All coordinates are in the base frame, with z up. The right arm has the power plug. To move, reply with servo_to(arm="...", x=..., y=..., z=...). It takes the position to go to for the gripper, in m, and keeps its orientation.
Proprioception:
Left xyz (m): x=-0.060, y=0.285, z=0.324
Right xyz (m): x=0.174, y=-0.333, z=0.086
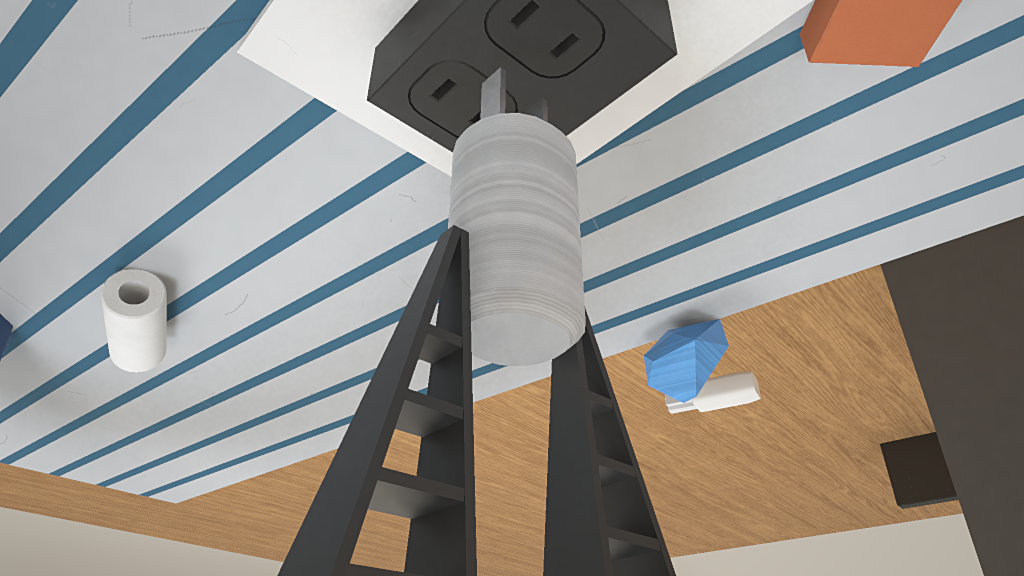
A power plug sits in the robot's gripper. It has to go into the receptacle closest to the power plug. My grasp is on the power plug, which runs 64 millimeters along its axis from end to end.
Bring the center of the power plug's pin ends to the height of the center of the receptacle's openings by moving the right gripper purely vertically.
servo_to(arm="right", x=0.174, y=-0.333, z=0.073)
